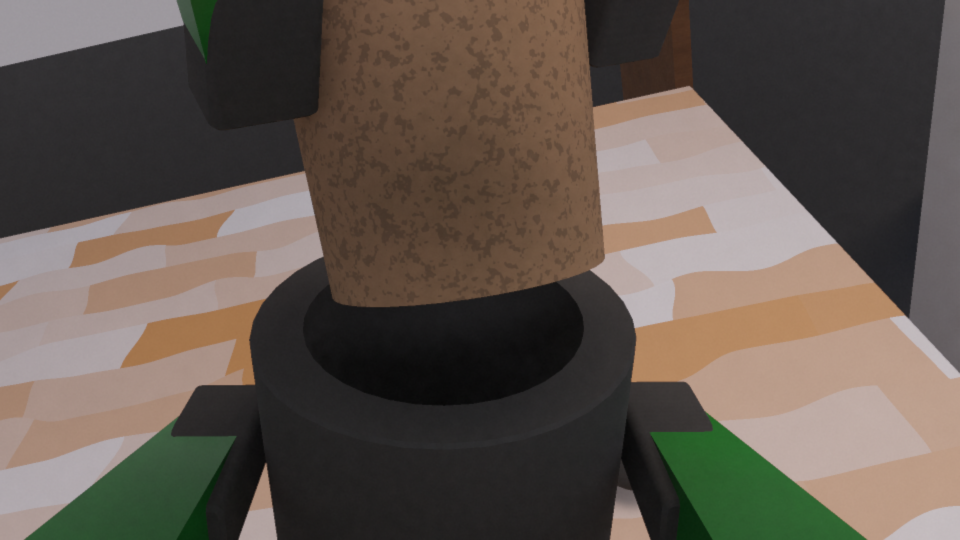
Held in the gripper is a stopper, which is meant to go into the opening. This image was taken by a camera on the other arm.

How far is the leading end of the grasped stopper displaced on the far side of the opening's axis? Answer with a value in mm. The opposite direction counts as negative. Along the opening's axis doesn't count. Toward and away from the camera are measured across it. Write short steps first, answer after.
Leading end at (468, 274), opening at (444, 317)
Gap along the axis ≈ 7.1 mm
Pushed straight in, it lands at (467, 329)
Its miss has a component of 12.6 px closer to the camera
Scale that way ≈ 4.88 px/mm
Offset = 12.6 / 4.88 = 2.6 mm
Answer: -2.6

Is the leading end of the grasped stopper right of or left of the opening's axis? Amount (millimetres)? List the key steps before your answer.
Leading end at (468, 274), opening at (444, 317)
Gap along the axis ≈ 7.1 mm
Pushed straight in, it lands at (467, 329)
Its miss has a component of 23.6 px right
Scale that way ≈ 8.85 px/mm
Offset = 23.6 / 8.85 = 2.7 mm
Answer: 2.7 mm right

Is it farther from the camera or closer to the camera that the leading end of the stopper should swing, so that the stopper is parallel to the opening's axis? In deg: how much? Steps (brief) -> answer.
If it were straight, the stopper would be seen about 60° from end-on
It's seen about 81° from end-on
Its rear end leans 81 - 60 = 21° farther from the camera, so its leading end points closer to the camera
Answer: 21° farther

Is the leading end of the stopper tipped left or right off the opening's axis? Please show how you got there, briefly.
Leading end at (468, 274)
20 mm back along its center line: (440, 86)
If it were straight, that would be at (470, 93)
The difference has a component of 30.6 px left
At about 10.02 px/mm, that's 30.6 / 10.02 = 3.1 mm
Its rear end leans asin(3.1 / 20) = 9° that way, so its leading end points right
Answer: Right

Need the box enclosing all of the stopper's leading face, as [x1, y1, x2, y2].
[333, 248, 604, 306]

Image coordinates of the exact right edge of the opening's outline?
(582, 317)

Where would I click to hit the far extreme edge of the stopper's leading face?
(473, 255)

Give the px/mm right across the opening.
8.8

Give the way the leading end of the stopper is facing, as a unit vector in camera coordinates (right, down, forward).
[0.15, 0.98, 0.14]
